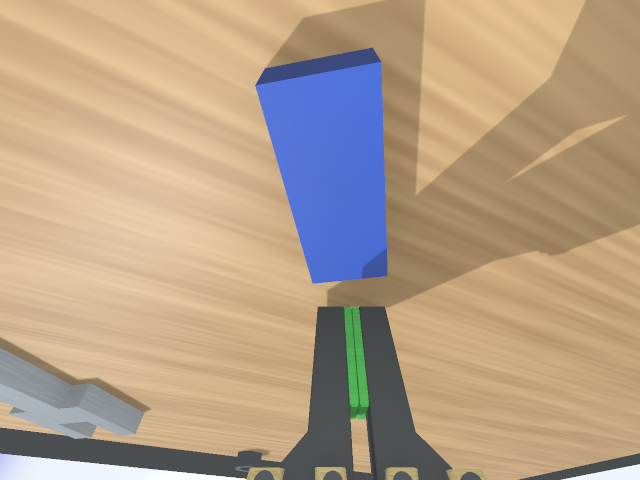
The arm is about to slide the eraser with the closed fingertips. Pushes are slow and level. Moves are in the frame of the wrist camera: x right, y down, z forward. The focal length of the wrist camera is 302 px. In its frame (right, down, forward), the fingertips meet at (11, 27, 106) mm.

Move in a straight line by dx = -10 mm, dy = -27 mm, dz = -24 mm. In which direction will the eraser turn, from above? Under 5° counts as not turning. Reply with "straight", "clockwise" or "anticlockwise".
clockwise

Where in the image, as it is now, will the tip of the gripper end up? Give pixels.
(322, 237)

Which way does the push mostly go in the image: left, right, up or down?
up

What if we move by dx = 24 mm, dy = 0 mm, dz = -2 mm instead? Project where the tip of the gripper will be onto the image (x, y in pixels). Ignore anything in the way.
(419, 316)
